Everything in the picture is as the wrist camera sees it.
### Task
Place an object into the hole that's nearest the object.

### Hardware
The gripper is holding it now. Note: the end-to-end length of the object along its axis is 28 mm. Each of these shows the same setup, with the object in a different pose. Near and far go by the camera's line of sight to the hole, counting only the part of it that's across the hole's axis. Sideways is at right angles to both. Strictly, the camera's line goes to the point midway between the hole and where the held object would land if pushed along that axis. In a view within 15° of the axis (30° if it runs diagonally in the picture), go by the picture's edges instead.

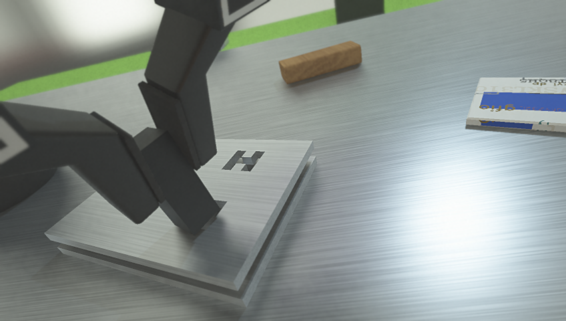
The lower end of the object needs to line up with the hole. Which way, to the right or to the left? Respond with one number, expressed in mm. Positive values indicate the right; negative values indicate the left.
1.6
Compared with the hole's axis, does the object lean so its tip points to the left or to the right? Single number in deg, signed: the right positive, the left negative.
8
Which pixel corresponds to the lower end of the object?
(197, 216)
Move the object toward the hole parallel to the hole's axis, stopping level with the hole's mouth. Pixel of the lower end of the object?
(198, 219)

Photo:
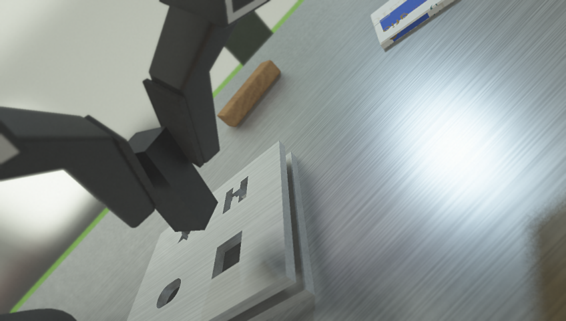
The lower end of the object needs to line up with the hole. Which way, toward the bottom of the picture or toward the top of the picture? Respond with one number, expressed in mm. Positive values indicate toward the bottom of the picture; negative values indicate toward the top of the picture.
4.1
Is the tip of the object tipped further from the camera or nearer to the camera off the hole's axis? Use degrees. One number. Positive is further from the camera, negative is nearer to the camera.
17
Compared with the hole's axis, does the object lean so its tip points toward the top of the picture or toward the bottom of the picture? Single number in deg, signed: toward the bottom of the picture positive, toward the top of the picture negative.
14
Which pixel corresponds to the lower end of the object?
(197, 216)
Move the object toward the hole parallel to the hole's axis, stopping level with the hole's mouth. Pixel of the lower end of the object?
(231, 239)

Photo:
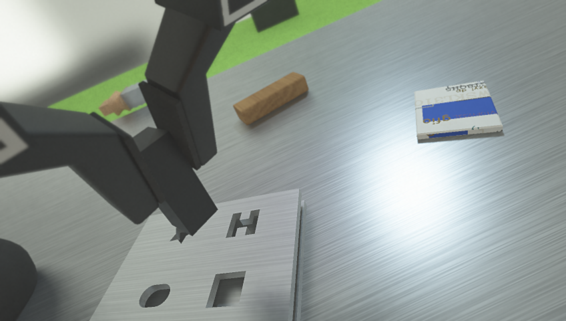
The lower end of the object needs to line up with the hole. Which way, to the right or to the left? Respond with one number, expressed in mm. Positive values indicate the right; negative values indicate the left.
-5.8
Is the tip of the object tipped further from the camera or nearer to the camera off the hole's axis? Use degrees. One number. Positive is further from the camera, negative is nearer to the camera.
1
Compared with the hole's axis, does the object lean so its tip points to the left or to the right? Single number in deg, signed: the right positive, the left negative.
-2
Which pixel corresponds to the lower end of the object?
(195, 217)
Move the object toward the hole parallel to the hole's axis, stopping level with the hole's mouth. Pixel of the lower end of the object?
(234, 268)
